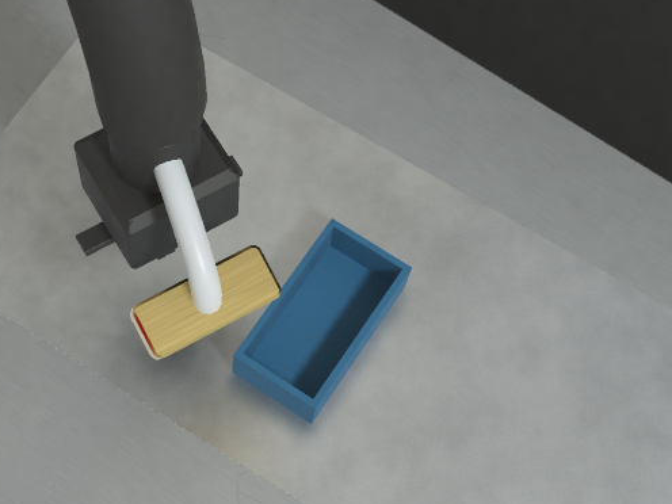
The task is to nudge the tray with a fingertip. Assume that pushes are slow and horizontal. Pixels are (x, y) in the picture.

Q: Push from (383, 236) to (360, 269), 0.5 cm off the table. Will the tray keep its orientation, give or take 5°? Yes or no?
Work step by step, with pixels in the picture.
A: In the picture, it goes mostly down.
The center of mass is at (321, 322). Projected to the push's height, it's at (320, 326).
The push's line passes through the center of mass.
Pushing down, through the center of mass, slides it with almost no turn.
Answer: Yes
